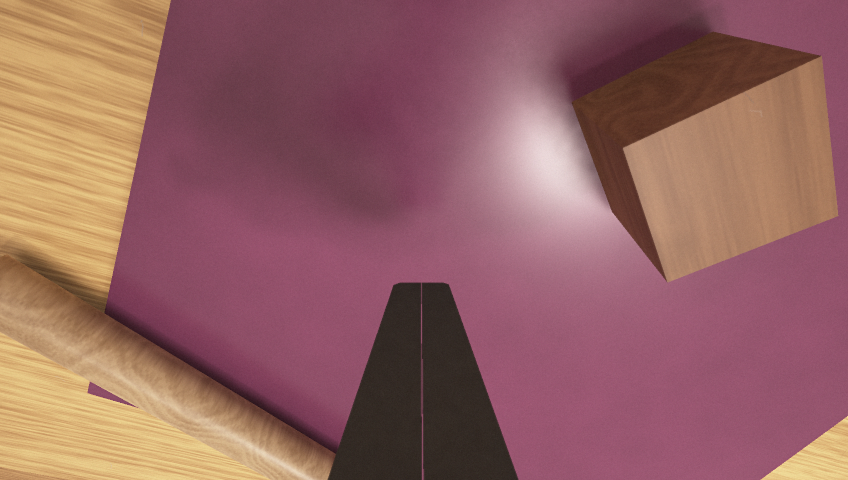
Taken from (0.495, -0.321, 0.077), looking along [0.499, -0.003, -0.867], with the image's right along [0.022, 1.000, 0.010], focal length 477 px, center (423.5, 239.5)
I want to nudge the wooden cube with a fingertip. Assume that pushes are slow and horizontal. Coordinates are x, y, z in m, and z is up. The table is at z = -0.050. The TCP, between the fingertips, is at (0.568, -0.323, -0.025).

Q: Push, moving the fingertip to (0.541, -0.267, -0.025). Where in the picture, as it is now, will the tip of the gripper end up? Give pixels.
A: (656, 184)

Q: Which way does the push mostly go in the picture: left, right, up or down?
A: right

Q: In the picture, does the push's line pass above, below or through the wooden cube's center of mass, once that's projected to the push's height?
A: Through it

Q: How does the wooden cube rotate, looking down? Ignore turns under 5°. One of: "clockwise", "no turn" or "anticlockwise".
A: no turn
